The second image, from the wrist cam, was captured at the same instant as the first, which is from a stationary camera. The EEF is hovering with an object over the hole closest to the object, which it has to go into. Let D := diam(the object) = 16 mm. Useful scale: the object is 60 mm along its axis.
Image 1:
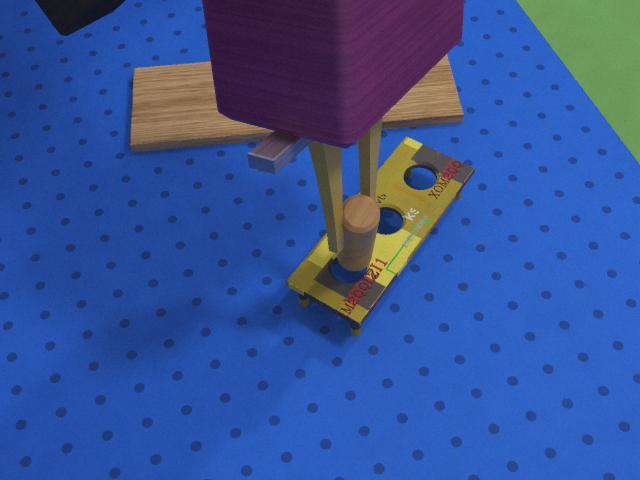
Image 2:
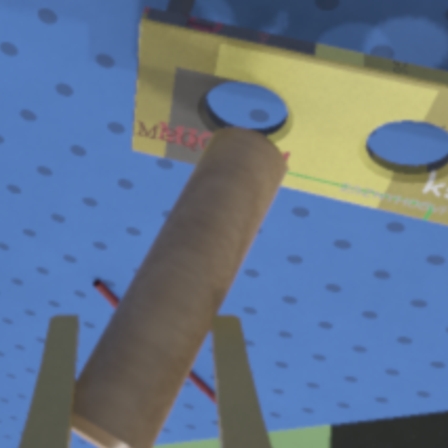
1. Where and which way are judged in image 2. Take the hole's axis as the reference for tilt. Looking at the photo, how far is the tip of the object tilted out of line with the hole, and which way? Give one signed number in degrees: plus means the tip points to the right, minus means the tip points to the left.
15°
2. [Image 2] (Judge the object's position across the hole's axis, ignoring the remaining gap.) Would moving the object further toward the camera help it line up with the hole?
Yes
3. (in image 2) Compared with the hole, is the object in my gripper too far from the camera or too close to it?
It's too far from the camera.
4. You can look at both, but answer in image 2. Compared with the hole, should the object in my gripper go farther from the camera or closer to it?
It should go closer to the camera.
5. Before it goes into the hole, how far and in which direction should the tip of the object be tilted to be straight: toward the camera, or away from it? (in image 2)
11° away from the camera
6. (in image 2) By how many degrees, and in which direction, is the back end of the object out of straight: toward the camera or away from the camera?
11°, away from the camera
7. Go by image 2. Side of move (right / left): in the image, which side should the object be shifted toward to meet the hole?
Left
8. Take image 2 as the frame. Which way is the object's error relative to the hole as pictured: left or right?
Right
